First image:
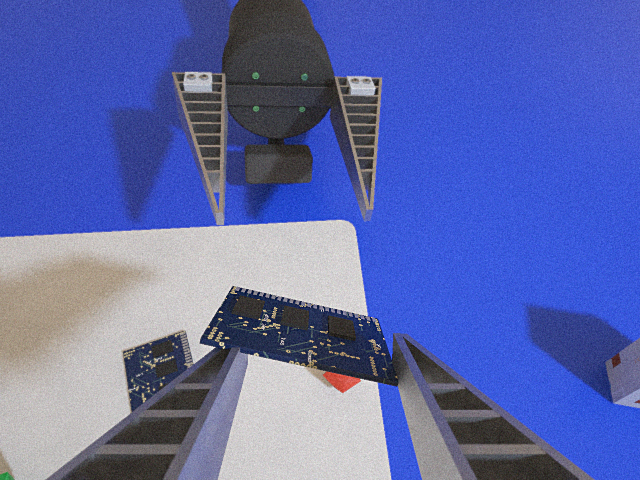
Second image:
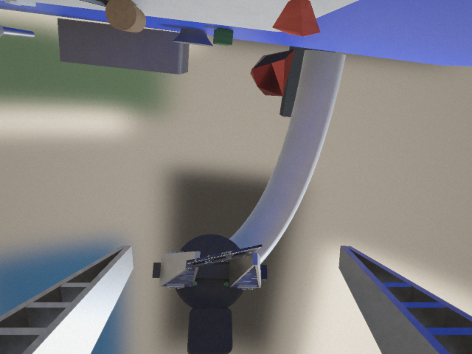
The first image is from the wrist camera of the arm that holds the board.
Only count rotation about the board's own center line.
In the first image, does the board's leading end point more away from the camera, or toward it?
Away
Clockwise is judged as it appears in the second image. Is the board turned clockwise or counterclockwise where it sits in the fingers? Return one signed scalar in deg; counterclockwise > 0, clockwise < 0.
13
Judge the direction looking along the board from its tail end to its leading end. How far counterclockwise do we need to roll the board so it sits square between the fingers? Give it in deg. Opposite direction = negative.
13
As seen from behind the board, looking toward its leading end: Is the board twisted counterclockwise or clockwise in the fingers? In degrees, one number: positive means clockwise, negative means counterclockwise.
13
